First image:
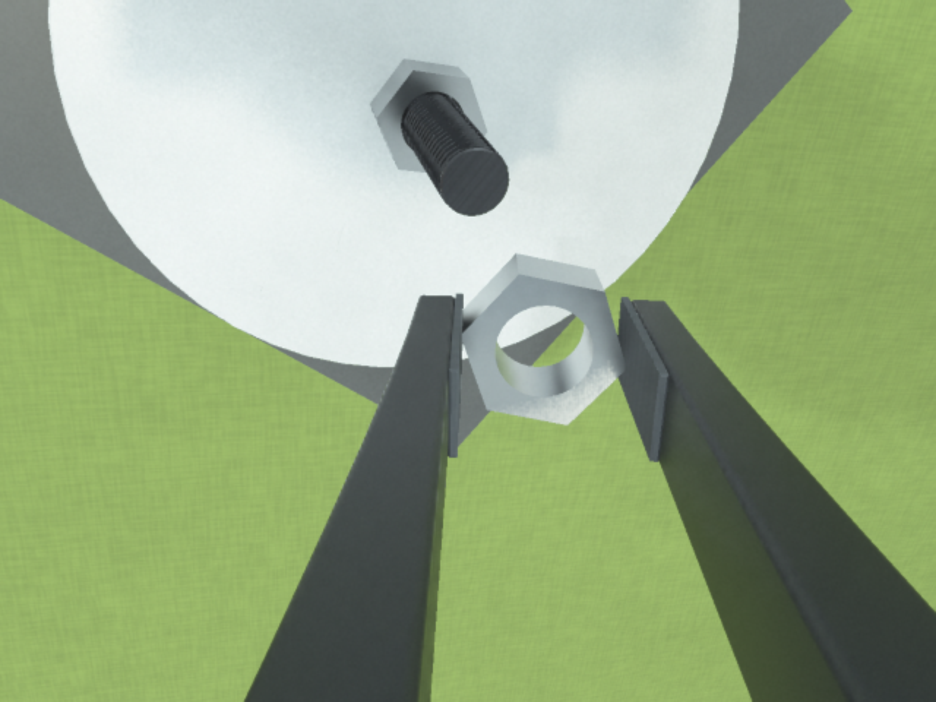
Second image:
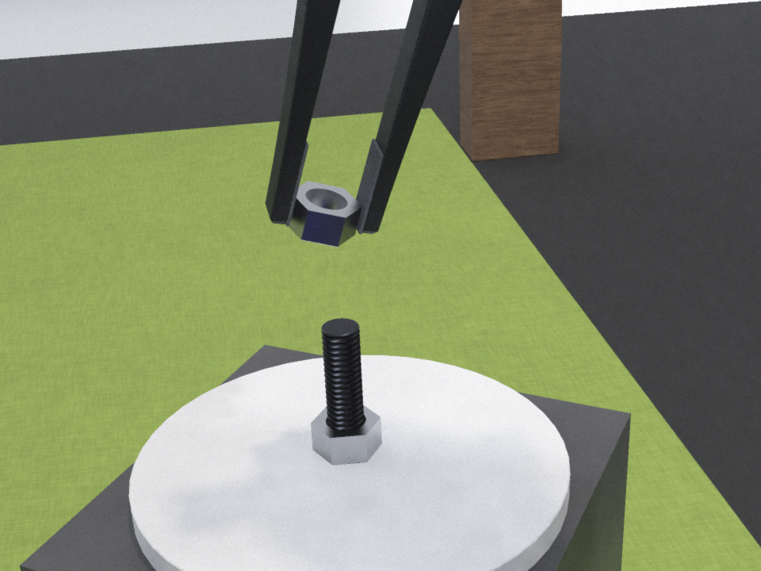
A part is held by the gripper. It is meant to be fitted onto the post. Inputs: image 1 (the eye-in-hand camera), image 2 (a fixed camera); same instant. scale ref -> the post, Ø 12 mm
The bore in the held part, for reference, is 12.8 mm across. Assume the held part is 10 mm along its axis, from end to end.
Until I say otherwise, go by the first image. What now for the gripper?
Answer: Tilt the part's back end 14° to the right and 10° toward the bottom of the picture, pivoting on its leading end. Shift the part 2.1 mm to the left and 11.1 mm toward the top of the picture. Then push it straight on.
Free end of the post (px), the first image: [475, 183]
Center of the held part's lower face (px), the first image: [539, 325]
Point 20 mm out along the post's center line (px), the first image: [510, 231]
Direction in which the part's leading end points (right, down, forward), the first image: [0.00, -0.38, 0.93]
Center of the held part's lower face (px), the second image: [319, 228]
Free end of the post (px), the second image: [340, 326]
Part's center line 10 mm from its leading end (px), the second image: [326, 199]
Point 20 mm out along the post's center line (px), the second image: [336, 266]
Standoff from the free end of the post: 28.0 mm
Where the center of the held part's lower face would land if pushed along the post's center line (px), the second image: [324, 312]
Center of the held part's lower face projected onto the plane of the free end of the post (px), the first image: [487, 245]
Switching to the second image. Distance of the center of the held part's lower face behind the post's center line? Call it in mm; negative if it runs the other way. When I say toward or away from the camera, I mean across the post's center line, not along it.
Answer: 10.3
